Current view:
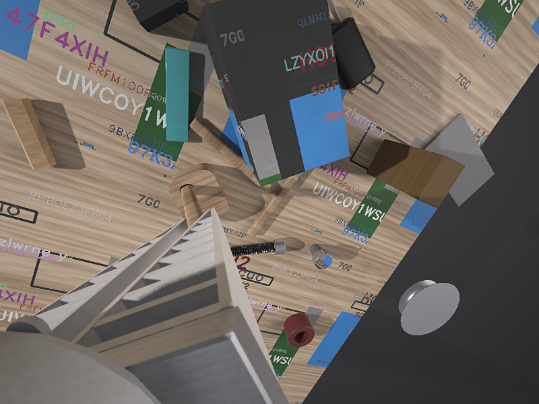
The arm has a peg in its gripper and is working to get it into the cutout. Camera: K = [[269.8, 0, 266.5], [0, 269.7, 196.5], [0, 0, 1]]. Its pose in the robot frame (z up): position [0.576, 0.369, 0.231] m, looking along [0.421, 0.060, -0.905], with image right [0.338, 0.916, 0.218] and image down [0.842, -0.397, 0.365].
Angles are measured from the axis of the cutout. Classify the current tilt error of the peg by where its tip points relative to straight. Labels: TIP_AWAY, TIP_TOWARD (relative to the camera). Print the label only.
TIP_AWAY
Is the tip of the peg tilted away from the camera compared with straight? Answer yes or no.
yes
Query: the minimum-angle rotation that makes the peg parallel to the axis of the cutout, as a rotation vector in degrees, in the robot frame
[9, 4, 0]
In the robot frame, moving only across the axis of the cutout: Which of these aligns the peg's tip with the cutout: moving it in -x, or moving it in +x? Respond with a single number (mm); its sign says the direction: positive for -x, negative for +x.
-0.1
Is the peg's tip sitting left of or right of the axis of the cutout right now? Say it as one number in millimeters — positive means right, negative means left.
0.3
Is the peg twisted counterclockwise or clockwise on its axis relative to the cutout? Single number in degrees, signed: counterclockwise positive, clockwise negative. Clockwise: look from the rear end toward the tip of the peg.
2
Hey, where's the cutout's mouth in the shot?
(186, 189)
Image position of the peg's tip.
(187, 189)
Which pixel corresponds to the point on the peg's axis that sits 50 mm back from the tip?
(192, 207)
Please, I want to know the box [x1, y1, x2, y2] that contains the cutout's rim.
[179, 183, 193, 194]
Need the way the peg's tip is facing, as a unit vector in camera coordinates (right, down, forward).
[-0.33, -0.25, 0.91]
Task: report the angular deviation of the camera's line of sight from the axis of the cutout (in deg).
20°
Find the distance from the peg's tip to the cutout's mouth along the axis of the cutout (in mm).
2.0 mm
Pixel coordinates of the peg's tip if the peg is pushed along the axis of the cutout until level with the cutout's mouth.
(187, 189)
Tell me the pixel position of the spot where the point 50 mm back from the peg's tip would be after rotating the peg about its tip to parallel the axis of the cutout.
(182, 217)
